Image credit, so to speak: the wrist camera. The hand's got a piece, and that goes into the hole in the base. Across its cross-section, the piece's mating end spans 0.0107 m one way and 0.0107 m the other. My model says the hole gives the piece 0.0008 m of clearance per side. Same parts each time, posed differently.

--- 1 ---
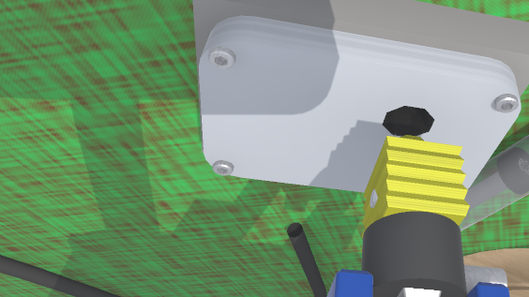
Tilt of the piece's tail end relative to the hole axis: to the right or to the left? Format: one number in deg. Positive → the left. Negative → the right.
0
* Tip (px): [408, 145]
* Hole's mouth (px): [408, 122]

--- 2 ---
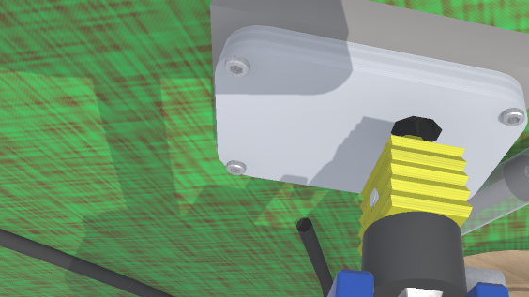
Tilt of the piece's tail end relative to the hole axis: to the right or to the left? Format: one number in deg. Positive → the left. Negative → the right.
-2
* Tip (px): [408, 145]
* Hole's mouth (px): [416, 131]

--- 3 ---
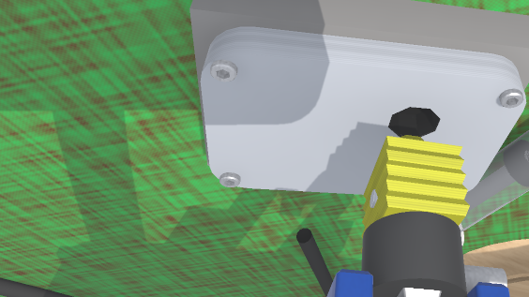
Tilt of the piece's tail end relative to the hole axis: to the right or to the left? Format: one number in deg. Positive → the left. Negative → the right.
3
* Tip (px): [408, 145]
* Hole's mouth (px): [414, 123]

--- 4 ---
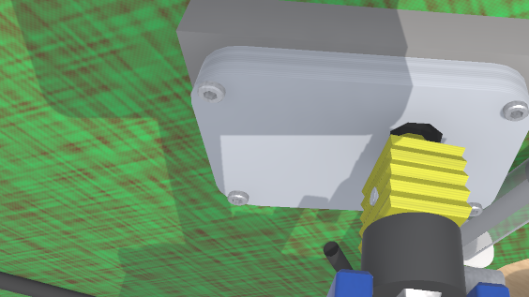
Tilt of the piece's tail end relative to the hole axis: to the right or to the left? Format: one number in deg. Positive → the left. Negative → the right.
1
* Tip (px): [409, 143]
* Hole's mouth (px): [415, 138]

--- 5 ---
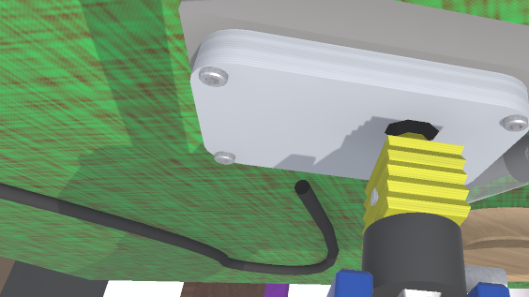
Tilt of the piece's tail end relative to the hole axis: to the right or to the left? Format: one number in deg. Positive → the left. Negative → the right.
-2
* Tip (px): [410, 142]
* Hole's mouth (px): [411, 132]

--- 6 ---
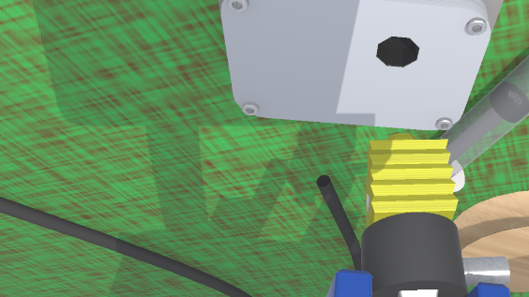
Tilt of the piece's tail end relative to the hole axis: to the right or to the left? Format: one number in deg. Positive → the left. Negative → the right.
-3
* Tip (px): [401, 143]
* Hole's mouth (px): [397, 52]

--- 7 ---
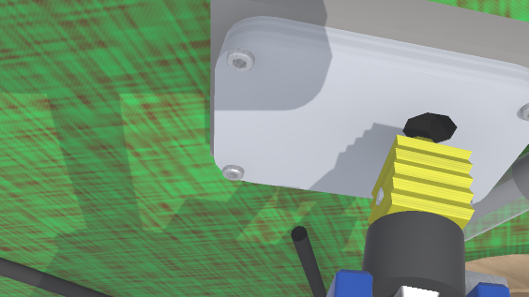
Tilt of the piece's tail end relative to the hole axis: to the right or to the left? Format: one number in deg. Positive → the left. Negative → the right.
5
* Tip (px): [419, 147]
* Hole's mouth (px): [429, 129]

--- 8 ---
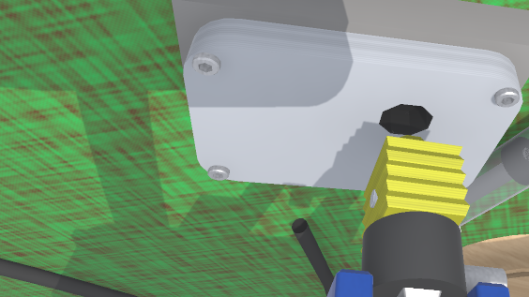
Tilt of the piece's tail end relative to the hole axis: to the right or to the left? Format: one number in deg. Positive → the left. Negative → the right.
1
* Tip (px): [408, 145]
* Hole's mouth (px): [405, 120]
